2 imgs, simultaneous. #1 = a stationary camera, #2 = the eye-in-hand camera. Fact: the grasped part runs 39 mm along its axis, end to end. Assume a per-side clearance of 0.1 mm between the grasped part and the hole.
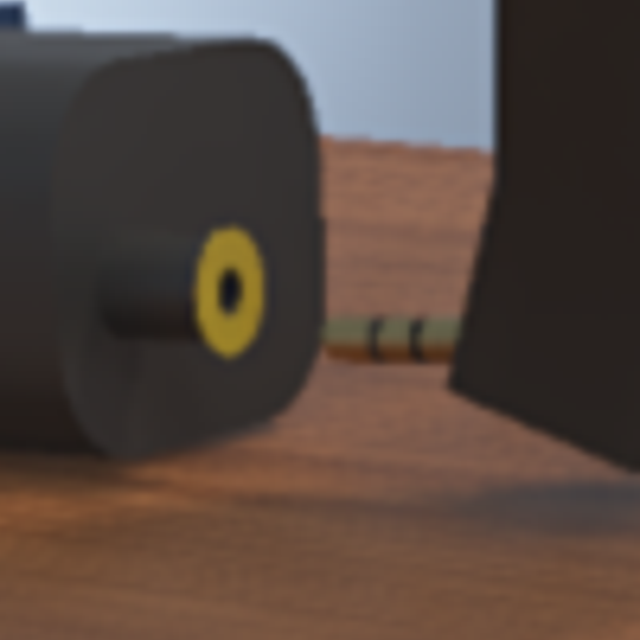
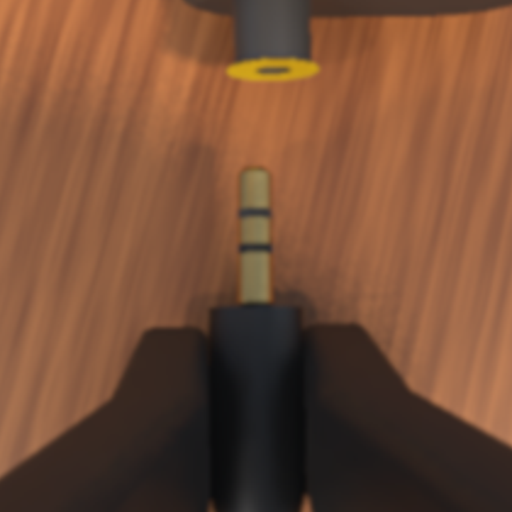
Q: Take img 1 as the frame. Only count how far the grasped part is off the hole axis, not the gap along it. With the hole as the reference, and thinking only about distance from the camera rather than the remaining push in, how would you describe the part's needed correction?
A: Further from the camera
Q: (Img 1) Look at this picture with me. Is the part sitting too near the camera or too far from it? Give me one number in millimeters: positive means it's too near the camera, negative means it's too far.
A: +1.6 mm
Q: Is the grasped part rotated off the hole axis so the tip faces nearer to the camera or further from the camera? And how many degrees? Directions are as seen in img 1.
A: further, 1°
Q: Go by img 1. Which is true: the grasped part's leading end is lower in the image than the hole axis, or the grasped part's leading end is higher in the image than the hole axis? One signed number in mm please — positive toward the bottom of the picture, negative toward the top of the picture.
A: 3.1
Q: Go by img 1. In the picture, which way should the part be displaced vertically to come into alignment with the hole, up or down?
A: Up
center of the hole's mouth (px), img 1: [229, 291]
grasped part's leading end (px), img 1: [329, 339]
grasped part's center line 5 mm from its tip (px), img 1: [388, 340]
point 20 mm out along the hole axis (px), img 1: [466, 303]
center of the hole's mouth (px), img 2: [273, 70]
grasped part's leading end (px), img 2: [254, 168]
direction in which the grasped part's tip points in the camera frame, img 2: [-0.01, -0.98, 0.19]
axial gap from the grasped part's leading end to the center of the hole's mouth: 9.5 mm
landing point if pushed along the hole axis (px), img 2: [252, 76]
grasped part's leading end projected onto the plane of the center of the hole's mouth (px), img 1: [217, 333]
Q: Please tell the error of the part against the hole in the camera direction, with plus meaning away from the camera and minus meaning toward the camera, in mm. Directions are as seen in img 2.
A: +2.7 mm
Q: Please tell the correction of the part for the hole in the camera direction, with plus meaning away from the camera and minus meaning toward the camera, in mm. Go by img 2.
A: -2.7 mm
